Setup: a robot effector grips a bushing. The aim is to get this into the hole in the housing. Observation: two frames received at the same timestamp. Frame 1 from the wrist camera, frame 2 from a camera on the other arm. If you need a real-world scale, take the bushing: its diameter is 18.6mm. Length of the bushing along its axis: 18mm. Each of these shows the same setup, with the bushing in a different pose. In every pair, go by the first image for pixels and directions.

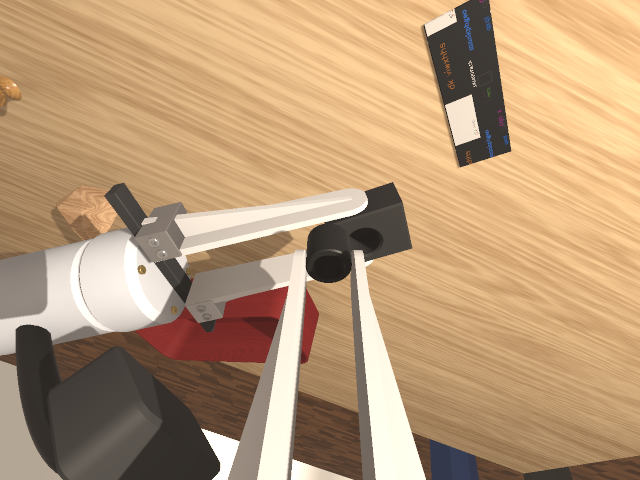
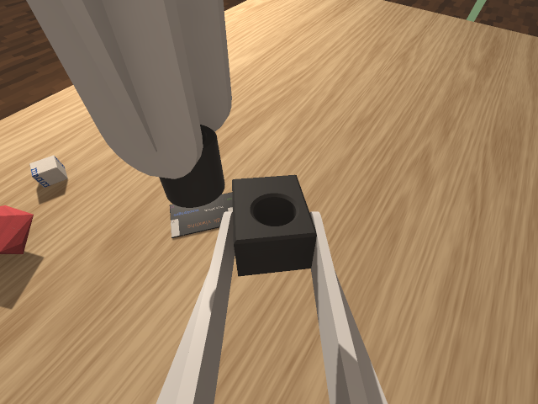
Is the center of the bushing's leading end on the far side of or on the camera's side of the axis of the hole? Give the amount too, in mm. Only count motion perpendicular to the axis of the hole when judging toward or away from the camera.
camera's side, 25.6 mm
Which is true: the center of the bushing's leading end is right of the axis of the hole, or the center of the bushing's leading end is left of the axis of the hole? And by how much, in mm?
left, 17.2 mm
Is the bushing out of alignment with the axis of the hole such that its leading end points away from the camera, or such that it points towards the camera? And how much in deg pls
away, 1 degree
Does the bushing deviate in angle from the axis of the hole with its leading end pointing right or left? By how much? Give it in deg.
right, 2 degrees

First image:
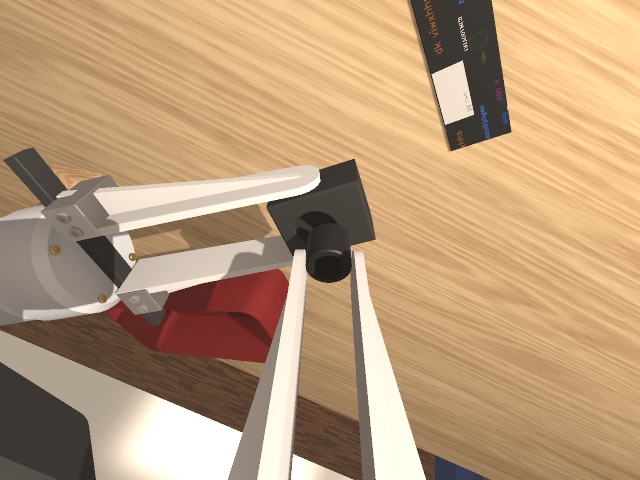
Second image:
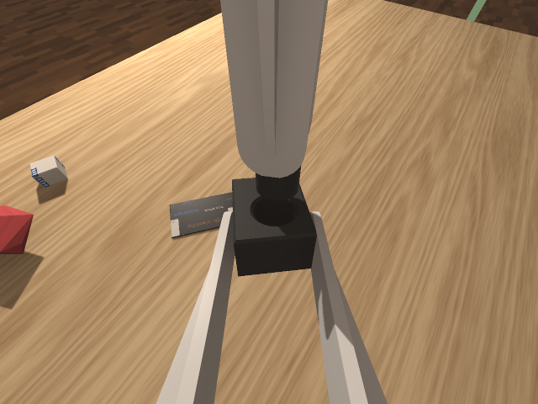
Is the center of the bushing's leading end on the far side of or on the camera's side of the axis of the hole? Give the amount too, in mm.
camera's side, 0.4 mm
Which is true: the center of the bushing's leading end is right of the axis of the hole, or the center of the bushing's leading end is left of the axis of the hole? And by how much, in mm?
right, 6.2 mm
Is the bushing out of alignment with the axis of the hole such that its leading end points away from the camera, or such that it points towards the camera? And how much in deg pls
towards, 1 degree
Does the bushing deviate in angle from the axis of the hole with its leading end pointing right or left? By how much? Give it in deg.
0 degrees

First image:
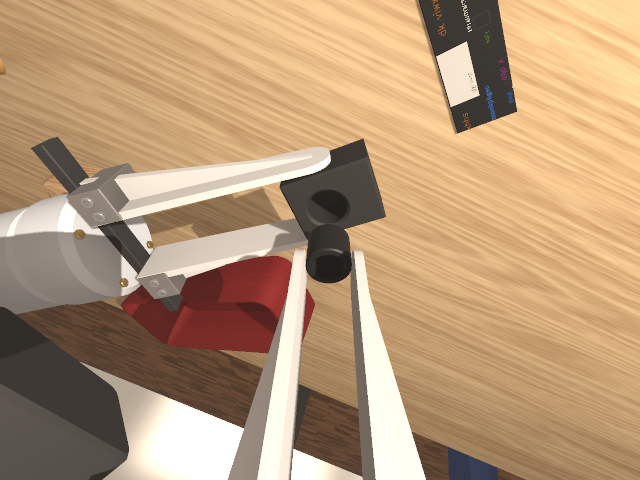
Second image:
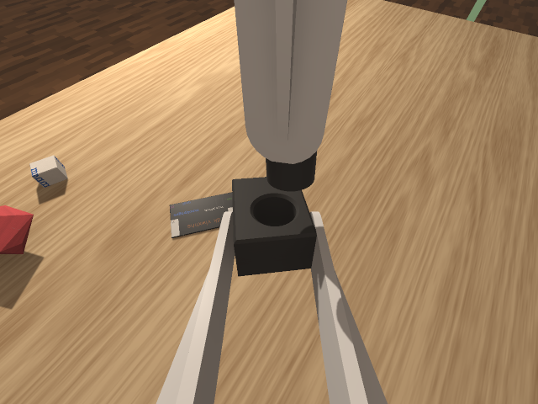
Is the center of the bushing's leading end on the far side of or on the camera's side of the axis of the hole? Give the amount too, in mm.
far side, 5.9 mm
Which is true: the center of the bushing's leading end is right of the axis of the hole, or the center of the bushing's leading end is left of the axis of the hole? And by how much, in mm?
right, 0.8 mm
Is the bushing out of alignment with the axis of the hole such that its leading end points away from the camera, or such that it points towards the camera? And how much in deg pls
away, 3 degrees
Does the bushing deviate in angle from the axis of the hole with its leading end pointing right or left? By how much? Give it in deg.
0 degrees

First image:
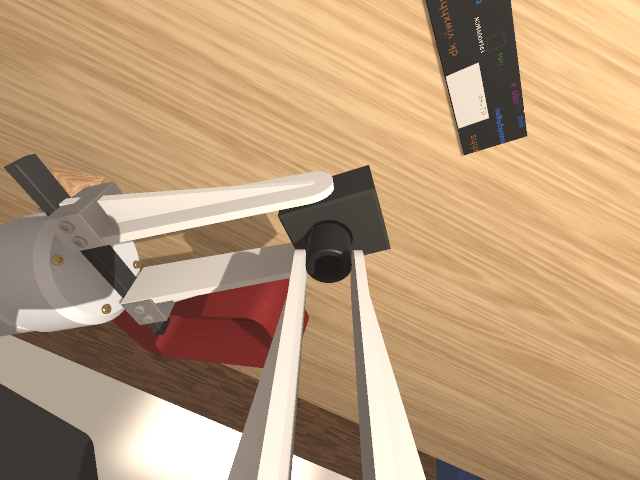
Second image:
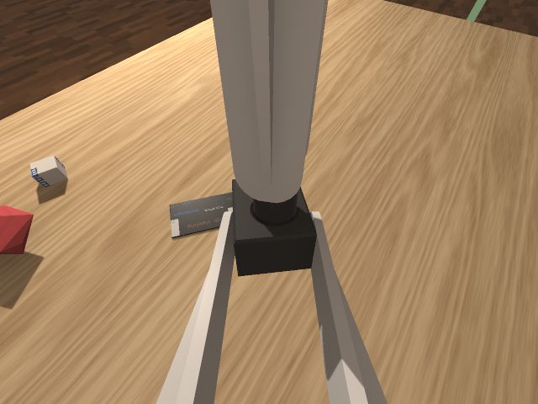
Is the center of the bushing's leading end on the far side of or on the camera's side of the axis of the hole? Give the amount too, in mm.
far side, 0.1 mm
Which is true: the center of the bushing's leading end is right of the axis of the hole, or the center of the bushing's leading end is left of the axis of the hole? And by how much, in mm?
right, 0.1 mm
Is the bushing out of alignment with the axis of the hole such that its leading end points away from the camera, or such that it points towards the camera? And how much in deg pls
0 degrees
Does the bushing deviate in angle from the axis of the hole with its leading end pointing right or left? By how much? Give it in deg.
0 degrees

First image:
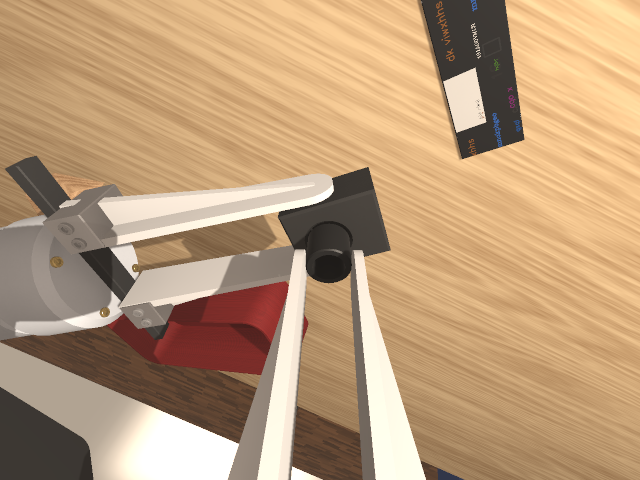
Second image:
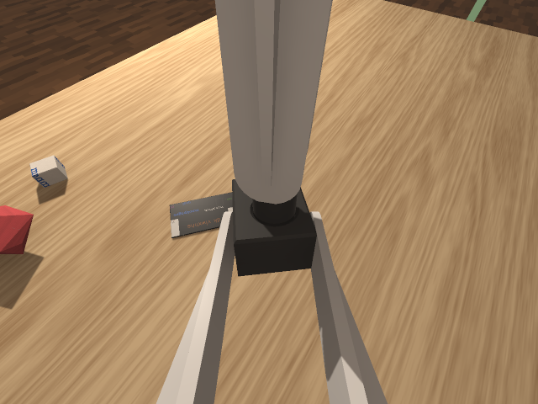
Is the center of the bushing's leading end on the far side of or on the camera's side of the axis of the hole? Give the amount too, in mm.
camera's side, 0.1 mm
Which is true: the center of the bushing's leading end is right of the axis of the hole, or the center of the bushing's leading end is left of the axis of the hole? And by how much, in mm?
0.0 mm
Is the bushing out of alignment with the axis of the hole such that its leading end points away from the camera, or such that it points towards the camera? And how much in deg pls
0 degrees
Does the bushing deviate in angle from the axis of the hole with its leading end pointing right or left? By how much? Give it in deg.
0 degrees

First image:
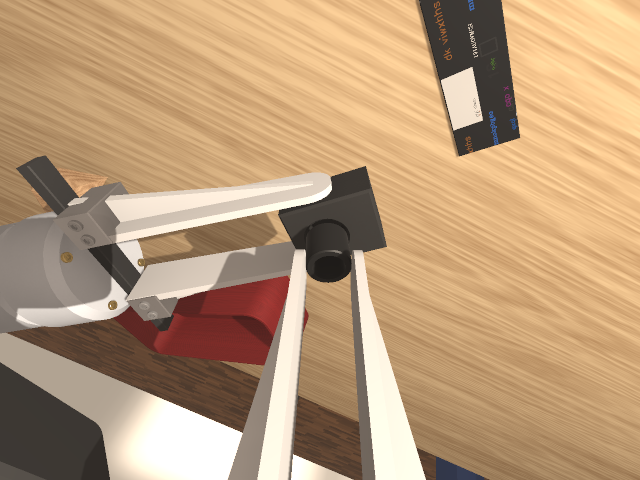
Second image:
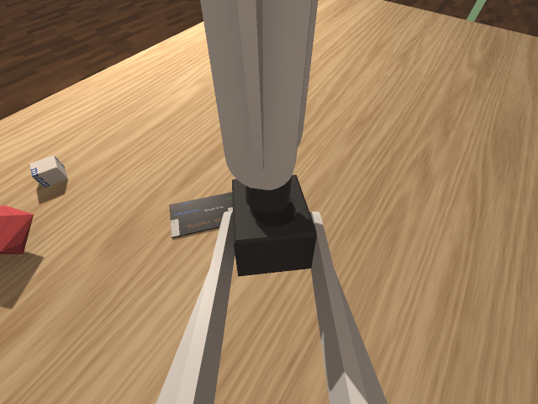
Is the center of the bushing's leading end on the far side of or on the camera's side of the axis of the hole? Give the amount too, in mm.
camera's side, 3.1 mm
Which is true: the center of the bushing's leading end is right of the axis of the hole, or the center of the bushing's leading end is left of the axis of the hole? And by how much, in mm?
left, 0.1 mm
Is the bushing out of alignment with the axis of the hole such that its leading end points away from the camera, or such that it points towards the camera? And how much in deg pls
towards, 1 degree
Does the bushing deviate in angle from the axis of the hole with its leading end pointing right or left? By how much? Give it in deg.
left, 4 degrees
